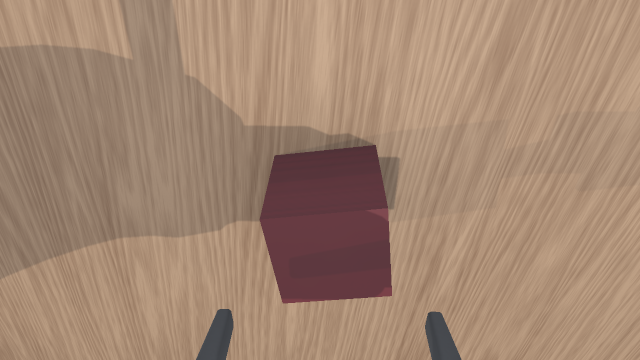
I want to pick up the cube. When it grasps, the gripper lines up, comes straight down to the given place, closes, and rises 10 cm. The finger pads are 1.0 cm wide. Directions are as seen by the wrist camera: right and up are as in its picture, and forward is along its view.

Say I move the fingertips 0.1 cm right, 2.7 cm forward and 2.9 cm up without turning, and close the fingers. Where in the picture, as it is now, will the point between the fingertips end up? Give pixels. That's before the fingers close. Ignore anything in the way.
(330, 219)

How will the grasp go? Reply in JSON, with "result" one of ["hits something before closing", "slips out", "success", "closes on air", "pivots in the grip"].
{"result": "success"}

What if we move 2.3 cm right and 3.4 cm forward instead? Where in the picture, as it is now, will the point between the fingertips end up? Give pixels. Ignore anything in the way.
(383, 289)

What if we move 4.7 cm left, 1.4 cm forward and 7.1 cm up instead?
(195, 104)

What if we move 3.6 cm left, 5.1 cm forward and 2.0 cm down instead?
(245, 324)

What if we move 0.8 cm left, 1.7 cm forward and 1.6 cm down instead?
(304, 345)

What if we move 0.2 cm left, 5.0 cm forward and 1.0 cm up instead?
(321, 256)

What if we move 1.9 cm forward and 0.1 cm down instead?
(327, 304)
